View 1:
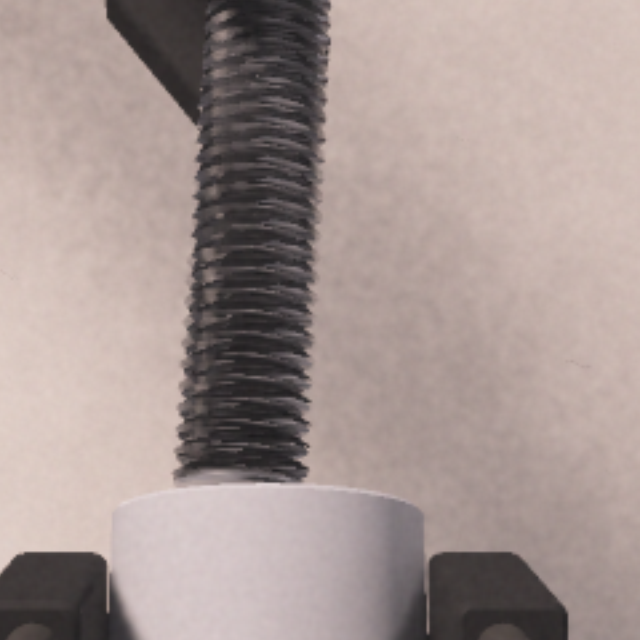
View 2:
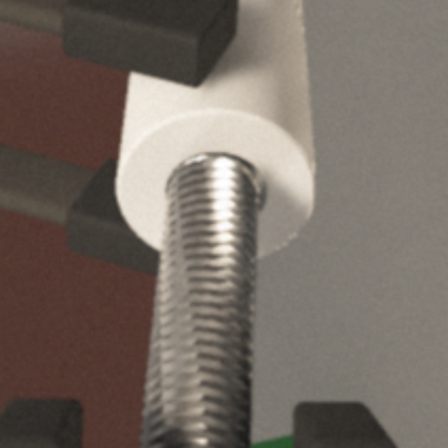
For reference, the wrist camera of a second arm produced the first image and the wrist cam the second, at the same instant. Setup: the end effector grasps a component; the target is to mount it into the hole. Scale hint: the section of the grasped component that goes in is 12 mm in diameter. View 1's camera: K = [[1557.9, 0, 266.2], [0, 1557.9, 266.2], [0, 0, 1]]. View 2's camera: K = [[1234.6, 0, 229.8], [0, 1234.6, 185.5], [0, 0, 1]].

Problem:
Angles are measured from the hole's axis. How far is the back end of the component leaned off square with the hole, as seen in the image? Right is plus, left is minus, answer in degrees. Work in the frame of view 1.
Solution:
3°
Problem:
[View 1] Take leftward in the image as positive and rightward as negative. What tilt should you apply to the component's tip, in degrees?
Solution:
-3°
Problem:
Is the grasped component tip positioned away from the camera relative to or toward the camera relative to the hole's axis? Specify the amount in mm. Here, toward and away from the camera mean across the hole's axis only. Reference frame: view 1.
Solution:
0.4 mm toward
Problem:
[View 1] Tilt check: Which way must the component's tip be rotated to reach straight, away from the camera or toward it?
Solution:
The tip must be rotated 2° toward the camera.
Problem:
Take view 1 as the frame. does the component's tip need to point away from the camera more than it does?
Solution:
no
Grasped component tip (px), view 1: (240, 490)
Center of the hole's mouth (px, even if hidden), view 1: (267, 513)
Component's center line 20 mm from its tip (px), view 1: (253, 266)
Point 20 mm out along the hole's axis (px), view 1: (267, 289)
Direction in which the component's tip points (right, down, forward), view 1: [-0.05, 0.95, -0.30]
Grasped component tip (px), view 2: (213, 187)
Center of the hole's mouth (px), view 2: (216, 192)
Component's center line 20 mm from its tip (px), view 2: (206, 299)
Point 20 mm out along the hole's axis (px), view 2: (213, 297)
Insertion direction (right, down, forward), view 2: [0.01, -0.62, 0.79]
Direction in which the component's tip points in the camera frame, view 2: [0.04, -0.66, 0.75]
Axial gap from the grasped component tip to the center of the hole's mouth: 1.8 mm
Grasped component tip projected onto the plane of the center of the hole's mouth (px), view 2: (214, 178)
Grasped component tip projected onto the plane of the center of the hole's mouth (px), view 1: (239, 512)
